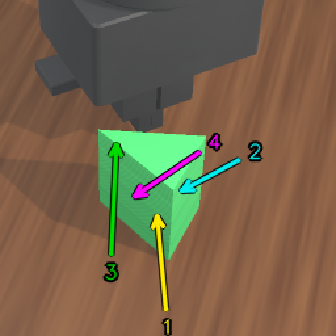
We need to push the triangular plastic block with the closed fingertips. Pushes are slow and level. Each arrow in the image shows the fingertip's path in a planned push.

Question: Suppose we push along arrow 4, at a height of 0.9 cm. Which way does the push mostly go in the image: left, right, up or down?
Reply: left

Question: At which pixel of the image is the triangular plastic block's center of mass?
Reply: (157, 188)

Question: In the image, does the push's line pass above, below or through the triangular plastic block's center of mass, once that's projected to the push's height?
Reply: Above it

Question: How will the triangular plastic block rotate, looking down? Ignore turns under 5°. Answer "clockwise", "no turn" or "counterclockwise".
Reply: counterclockwise
